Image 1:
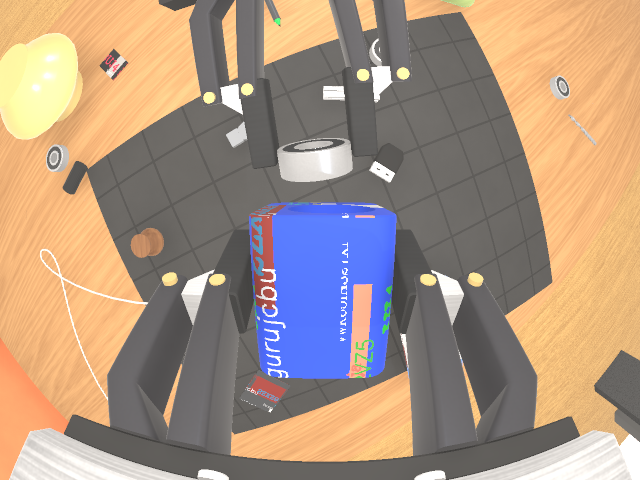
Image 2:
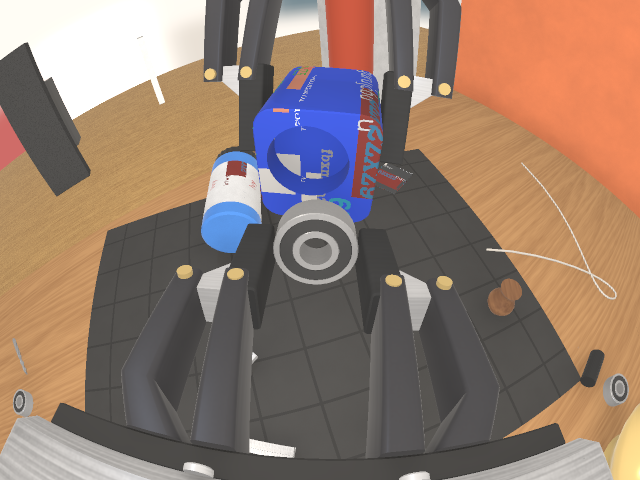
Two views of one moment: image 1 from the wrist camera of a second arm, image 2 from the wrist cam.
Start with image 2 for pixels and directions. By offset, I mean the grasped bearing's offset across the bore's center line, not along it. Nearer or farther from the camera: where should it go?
nearer
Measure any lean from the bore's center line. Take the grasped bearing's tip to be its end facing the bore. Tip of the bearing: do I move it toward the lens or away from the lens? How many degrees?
Toward the lens, 18°
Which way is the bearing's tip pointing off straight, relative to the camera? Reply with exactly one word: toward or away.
away
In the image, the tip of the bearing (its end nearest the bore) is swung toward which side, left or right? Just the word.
left
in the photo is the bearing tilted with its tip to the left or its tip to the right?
left
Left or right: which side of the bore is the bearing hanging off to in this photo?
right
